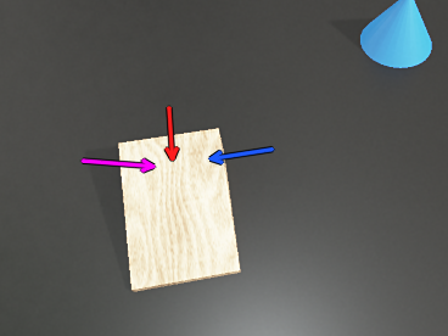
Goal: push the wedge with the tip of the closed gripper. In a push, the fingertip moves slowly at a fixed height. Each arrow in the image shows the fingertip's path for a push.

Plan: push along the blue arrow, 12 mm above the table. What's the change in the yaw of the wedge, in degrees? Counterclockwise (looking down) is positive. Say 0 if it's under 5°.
10

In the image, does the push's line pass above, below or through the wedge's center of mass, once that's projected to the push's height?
Above it

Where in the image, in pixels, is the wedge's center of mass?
[178, 194]
